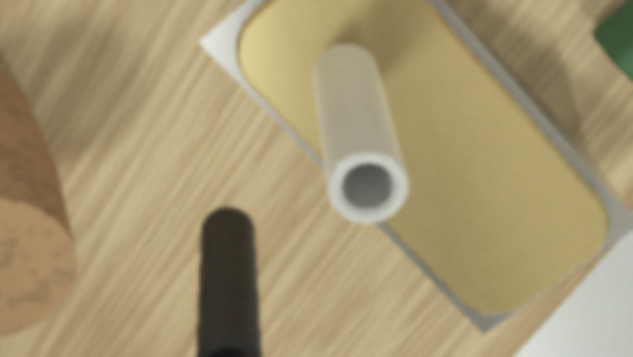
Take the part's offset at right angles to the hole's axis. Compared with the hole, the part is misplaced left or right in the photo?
Left
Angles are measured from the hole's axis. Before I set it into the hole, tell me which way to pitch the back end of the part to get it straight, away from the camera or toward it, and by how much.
Away from the camera by 3°
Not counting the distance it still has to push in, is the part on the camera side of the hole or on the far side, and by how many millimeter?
On the camera side, 13 mm.
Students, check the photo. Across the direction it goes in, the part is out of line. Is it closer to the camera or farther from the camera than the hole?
Closer
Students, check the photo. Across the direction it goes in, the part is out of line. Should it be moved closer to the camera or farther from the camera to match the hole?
Farther
